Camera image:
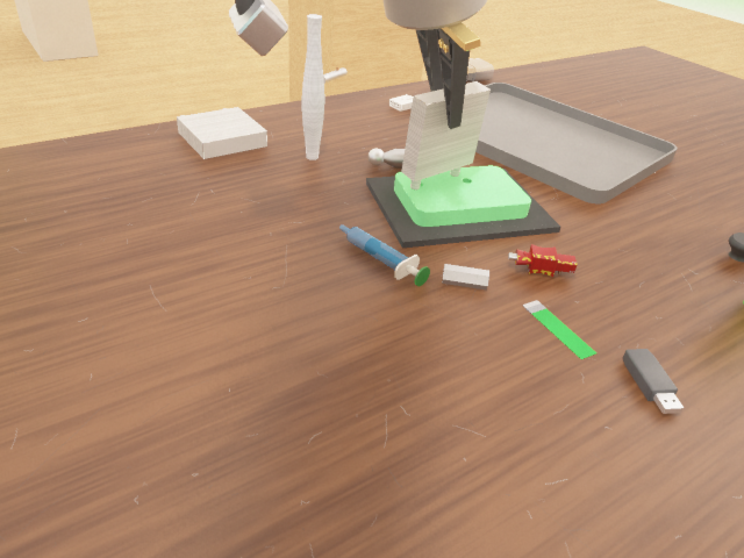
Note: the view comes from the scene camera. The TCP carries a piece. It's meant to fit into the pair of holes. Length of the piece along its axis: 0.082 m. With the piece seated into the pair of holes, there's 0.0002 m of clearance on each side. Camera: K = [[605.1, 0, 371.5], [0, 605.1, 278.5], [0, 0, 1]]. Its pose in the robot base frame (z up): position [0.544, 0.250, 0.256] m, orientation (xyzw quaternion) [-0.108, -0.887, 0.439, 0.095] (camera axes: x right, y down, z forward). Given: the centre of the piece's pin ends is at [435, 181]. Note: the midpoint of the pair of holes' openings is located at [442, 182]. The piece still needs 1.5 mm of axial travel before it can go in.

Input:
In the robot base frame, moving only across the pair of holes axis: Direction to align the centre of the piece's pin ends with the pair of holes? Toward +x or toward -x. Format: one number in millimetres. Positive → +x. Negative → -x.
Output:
-7.5

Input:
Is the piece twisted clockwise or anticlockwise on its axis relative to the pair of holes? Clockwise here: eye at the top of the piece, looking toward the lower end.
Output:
Anticlockwise

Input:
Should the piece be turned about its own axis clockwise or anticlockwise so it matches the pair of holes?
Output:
Clockwise

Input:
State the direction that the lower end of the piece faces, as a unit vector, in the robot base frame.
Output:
[0.00, -0.09, -1.00]

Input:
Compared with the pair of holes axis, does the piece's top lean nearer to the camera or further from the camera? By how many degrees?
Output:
Nearer, 5 deg

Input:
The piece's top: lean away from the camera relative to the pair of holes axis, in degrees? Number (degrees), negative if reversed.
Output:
-5

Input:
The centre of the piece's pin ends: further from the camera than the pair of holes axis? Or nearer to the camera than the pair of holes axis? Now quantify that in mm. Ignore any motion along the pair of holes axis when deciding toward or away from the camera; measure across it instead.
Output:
Hard to tell from this view: somewhere between 10.0 mm nearer and 0.0 mm. I'd look again from closer, or from another side.

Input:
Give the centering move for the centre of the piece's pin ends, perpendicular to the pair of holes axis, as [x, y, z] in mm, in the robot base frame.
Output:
[-7.5, 0.5, 0.0]

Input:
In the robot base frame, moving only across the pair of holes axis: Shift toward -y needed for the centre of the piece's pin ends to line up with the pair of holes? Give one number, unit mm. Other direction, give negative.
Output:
-0.5

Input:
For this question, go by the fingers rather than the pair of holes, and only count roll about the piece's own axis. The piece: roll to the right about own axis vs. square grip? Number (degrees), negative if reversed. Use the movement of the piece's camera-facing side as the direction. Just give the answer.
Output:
+18

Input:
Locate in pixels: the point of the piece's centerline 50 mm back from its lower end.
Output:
[445, 129]

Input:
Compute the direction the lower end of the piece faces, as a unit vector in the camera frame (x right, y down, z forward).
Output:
[-0.10, 0.74, 0.66]

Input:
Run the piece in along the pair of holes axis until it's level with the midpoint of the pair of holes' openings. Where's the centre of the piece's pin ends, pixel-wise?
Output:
[434, 182]

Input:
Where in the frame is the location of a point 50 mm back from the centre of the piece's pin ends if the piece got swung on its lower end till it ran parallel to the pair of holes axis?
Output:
[443, 127]
